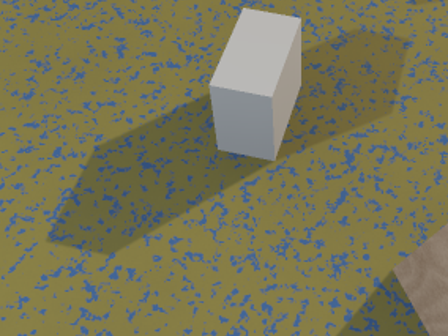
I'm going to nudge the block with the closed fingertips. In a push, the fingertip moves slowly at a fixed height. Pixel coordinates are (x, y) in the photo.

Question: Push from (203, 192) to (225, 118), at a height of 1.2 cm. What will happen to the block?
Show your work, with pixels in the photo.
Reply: In the photo, it goes mostly up.
The center of mass is at (259, 84). Projected to the push's height, it's at (259, 93).
The push's line passes left of the center of mass.
Pushing up, left of the center of mass, turns it clockwise.
Answer: It slides, and turns clockwise by about 5° (seen from above).
